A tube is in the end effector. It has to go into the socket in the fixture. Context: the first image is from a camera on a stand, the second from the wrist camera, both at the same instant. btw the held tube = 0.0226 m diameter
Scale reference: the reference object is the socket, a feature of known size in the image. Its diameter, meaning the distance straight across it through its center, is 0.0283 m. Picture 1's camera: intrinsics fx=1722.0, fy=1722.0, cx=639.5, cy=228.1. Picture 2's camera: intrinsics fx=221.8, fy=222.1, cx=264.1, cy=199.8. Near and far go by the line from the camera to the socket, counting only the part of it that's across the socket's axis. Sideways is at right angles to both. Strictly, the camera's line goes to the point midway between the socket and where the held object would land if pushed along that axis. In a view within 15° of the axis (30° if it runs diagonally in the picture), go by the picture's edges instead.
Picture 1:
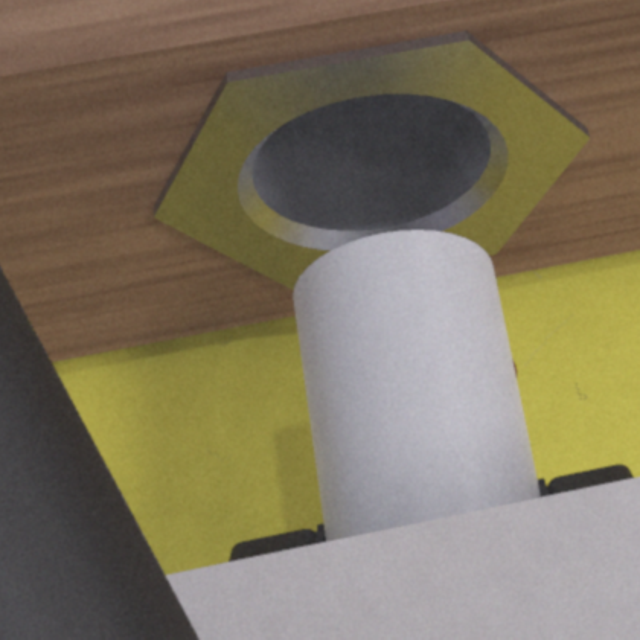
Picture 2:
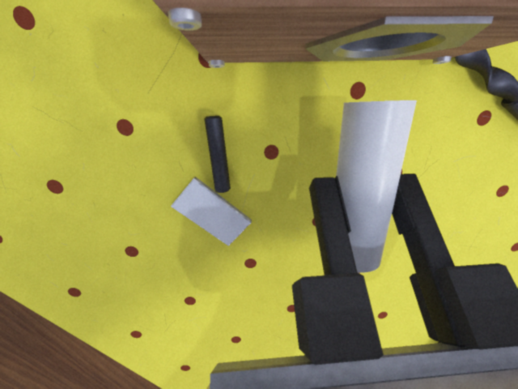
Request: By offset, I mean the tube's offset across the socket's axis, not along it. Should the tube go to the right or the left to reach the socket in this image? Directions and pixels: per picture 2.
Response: The left
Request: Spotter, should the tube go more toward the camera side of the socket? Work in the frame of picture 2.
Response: No
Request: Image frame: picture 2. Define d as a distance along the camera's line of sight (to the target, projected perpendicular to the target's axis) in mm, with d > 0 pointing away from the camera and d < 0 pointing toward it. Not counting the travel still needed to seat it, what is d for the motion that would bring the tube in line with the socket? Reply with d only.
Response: 1.2
